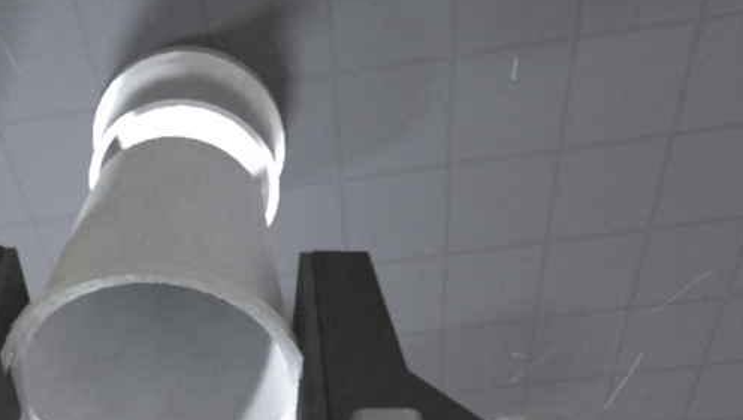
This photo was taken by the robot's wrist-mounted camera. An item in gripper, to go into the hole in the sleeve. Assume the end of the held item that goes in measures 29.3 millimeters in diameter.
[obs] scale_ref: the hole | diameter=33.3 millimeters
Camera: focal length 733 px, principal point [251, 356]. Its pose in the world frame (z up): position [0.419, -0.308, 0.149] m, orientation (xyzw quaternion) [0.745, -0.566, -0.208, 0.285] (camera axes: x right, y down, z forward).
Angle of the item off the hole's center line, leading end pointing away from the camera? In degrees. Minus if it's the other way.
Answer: 0.0

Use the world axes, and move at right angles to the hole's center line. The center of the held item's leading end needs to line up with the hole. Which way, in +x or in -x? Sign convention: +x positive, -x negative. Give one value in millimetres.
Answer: -6

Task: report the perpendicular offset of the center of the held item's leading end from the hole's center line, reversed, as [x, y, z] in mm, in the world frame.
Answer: [-5.6, -1.2, 0.0]

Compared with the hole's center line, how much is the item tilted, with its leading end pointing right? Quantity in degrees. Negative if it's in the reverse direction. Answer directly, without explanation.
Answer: 0.0

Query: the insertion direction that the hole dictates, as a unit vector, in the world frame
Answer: [0.00, 0.00, -1.00]

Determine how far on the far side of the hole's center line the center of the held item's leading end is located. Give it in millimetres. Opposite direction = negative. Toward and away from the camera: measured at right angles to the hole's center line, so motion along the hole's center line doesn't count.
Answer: -6

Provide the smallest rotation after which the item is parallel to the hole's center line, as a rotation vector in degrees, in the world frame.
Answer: [0, 0, 0]
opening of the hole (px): [184, 191]
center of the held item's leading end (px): [178, 218]
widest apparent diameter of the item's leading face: 177 px
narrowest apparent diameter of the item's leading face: 152 px
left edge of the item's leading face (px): [89, 206]
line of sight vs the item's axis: 31.0°
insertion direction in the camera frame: [-0.01, -0.66, 0.75]
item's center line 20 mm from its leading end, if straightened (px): [169, 288]
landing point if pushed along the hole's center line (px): [184, 163]
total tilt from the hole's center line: 0.0°
